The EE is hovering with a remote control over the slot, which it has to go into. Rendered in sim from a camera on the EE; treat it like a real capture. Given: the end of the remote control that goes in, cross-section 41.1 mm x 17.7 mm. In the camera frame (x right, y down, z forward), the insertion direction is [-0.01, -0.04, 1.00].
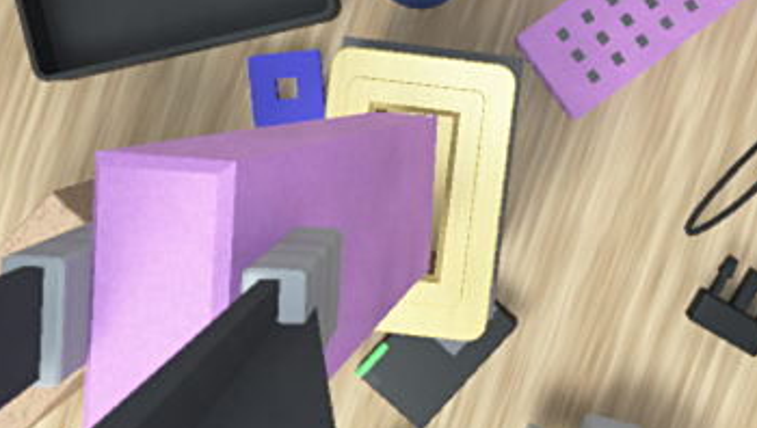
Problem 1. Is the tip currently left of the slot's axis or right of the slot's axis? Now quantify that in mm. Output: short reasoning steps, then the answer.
Tip at [402, 189], slot at [404, 192]
Gap along the axis ≈ 10.7 mm
Pushed straight in, it lands at [406, 183]
Its miss has a component of 1.2 px right
Scale that way ≈ 3.54 px/mm
Offset = 1.2 / 3.54 = 0.3 mm
Final answer: Right, 0.3 mm

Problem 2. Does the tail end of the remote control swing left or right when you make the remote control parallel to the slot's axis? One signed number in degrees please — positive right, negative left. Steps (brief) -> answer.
Tip at [402, 189]
50 mm back along its center line: [349, 219]
If it were straight, that would be at [380, 223]
The difference has a component of 31.6 px left
At about 4.72 px/mm, that's 31.6 / 4.72 = 6.7 mm
Its tail end leans asin(6.7 / 50) = 8° that way, so its tip points right
Final answer: 8

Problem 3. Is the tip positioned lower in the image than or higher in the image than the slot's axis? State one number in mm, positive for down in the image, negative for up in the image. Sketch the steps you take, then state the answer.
Tip at [402, 189], slot at [404, 192]
Gap along the axis ≈ 10.7 mm
Pushed straight in, it lands at [406, 183]
Its miss has a component of 9.1 px up in the image
Scale that way ≈ 3.52 px/mm
Offset = 9.1 / 3.52 = 2.6 mm
Final answer: -2.6

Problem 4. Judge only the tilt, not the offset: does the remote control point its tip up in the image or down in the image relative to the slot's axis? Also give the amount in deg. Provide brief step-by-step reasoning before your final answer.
Tip at [402, 189]
50 mm back along its center line: [349, 219]
If it were straight, that would be at [380, 223]
The difference has a component of 4.4 px up in the image
At about 4.68 px/mm, that's 4.4 / 4.68 = 0.9 mm
Its tail end leans asin(0.9 / 50) = 1° that way, so its tip points down in the image
Final answer: Down, 1°

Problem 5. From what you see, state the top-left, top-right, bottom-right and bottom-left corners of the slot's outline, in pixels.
[375, 108], [452, 117], [434, 276], [356, 267]

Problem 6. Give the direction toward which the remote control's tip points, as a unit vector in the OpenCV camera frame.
[0.12, -0.02, 0.99]

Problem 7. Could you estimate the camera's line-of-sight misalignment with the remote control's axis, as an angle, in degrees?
15°

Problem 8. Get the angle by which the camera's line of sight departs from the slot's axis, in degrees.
10°
